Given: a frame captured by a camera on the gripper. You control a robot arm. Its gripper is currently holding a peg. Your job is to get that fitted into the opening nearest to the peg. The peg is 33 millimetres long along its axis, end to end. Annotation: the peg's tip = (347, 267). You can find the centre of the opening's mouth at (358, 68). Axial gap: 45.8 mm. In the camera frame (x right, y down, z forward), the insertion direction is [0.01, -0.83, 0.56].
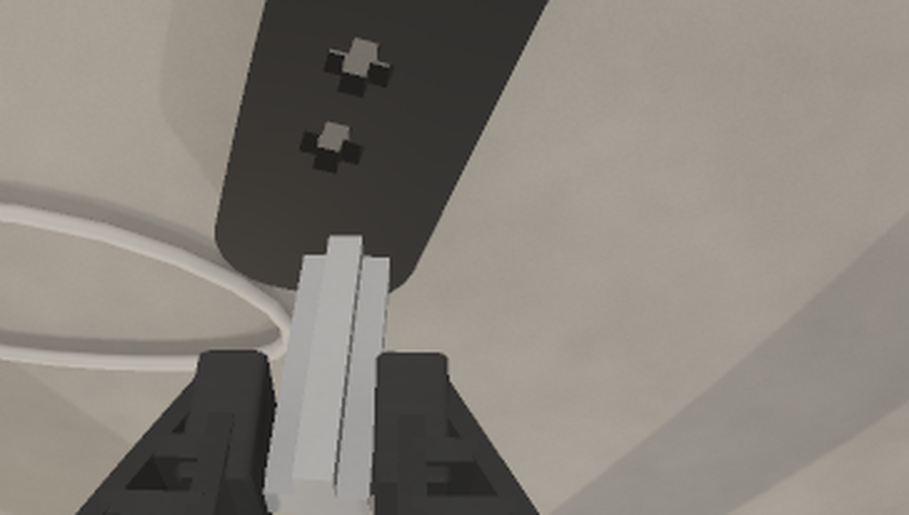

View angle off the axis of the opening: 31.8°
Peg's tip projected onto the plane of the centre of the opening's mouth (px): (367, 68)

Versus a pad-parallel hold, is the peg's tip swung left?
No

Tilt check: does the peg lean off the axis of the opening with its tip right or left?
Right

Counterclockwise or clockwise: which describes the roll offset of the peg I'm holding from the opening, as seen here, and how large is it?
Counterclockwise, 17.1°.

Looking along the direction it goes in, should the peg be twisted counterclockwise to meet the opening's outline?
No.
